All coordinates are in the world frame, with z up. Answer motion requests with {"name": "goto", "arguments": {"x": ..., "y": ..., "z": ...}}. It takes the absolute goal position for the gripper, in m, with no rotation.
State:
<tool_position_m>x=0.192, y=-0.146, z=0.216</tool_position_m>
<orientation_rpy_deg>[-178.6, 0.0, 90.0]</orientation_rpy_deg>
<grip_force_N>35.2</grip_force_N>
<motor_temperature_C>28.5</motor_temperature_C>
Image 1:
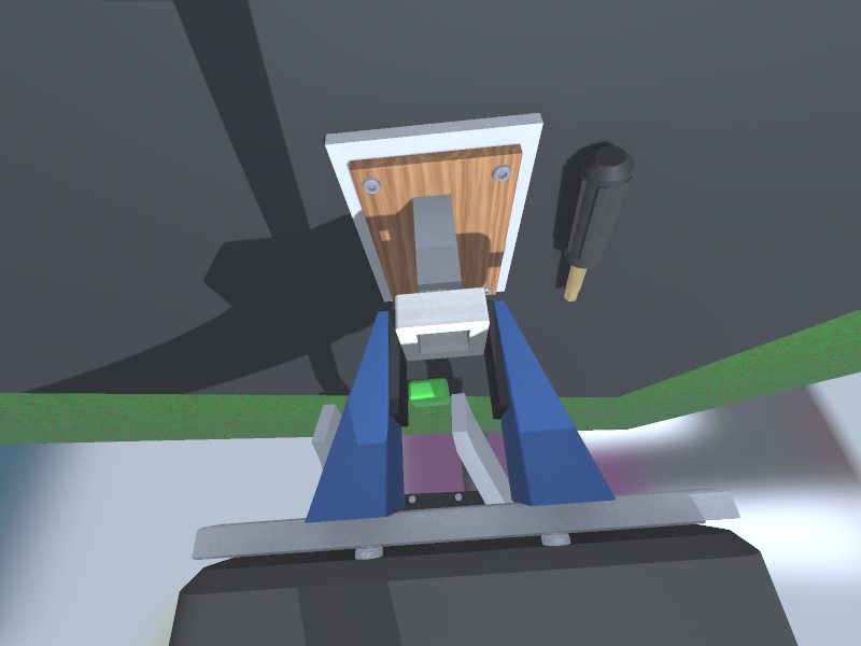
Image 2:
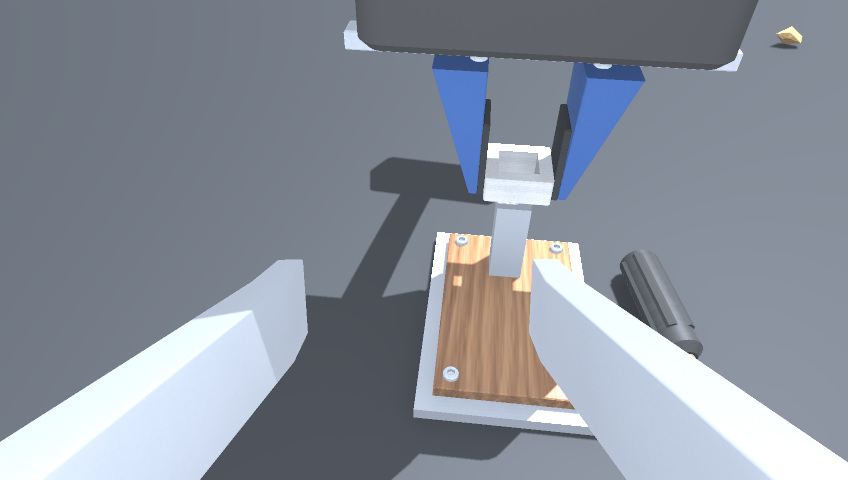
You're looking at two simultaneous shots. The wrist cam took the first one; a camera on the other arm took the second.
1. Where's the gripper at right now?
x=0.192, y=-0.146, z=0.216
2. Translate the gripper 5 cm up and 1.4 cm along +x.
{"name": "goto", "arguments": {"x": 0.206, "y": -0.146, "z": 0.266}}
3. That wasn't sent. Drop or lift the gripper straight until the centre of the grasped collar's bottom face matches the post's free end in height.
{"name": "goto", "arguments": {"x": 0.192, "y": -0.146, "z": 0.210}}
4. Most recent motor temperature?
28.5 C
